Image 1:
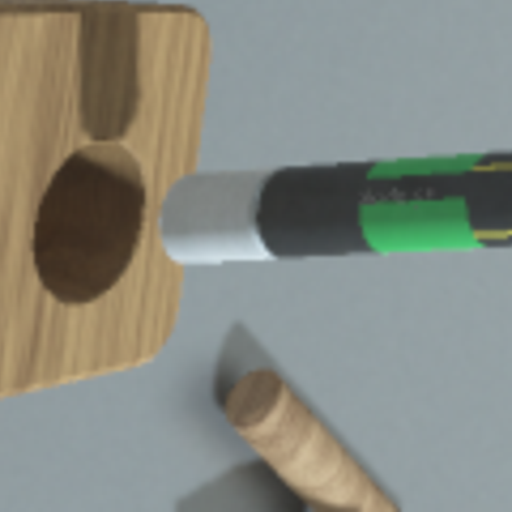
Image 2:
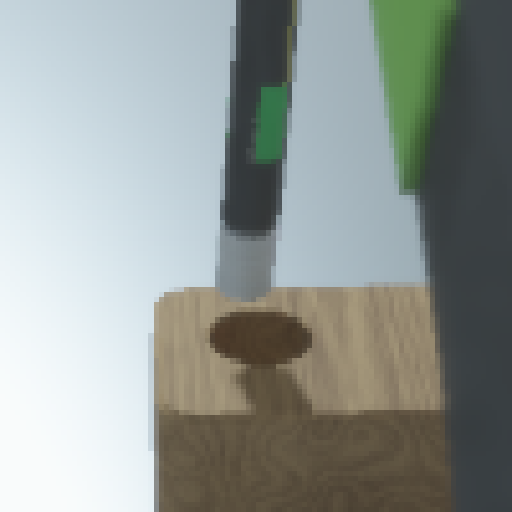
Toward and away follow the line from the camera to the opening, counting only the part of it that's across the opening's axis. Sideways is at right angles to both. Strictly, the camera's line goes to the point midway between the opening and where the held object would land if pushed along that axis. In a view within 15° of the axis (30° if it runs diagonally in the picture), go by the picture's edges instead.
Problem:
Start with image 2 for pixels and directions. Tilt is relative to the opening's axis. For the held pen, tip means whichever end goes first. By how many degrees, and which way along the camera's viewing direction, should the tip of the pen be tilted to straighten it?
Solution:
8° toward the camera
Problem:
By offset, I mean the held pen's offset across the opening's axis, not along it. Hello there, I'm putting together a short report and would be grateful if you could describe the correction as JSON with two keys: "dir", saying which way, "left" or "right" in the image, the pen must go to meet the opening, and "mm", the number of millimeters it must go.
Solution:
{"dir": "right", "mm": 3.1}
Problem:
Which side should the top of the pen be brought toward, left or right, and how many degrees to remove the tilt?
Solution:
Left, 3°
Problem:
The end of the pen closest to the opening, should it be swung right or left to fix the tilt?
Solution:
It should be swung right.
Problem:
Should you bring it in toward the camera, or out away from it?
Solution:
Out away from it
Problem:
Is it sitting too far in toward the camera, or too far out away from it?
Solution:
Too far in toward the camera
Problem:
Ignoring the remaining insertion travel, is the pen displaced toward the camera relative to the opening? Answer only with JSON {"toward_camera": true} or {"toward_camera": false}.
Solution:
{"toward_camera": true}
